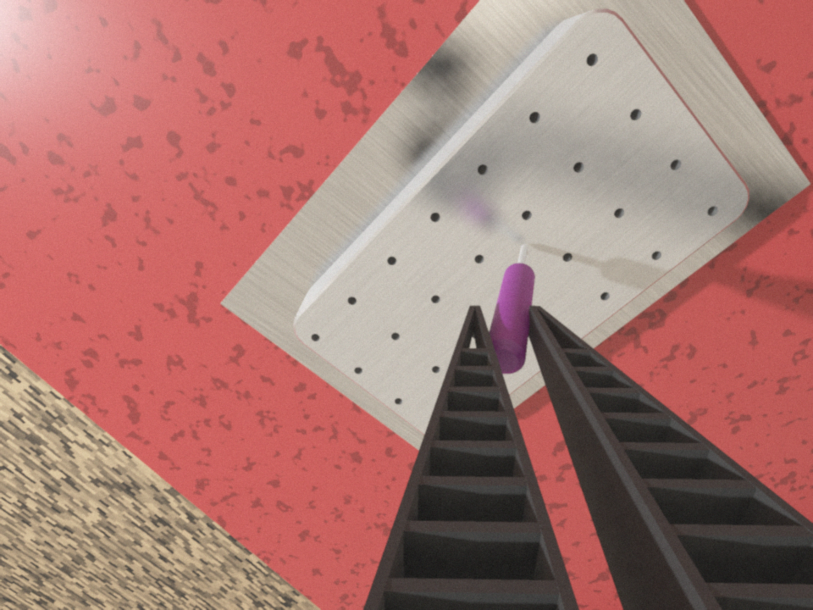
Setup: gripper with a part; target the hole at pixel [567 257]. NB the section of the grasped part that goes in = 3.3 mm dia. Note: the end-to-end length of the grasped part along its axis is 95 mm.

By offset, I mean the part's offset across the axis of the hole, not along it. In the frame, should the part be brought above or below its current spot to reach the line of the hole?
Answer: Below
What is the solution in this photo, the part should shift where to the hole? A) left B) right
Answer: B
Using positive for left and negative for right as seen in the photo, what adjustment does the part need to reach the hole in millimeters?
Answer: -20.0 mm
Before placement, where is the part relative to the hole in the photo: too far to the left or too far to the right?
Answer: It's too far to the left.
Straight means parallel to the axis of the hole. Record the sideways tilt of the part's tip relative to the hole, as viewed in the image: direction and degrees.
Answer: Right, 15°
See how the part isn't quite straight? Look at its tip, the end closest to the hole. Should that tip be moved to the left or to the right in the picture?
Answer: Left
